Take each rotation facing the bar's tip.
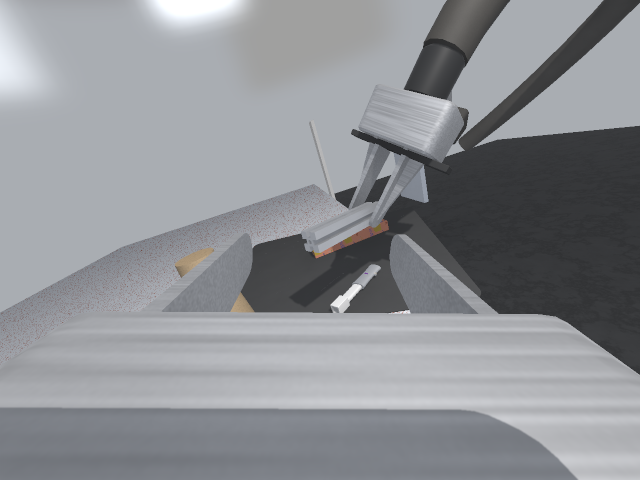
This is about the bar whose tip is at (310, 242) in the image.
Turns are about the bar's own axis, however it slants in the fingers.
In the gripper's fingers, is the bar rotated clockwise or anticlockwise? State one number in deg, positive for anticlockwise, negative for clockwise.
30
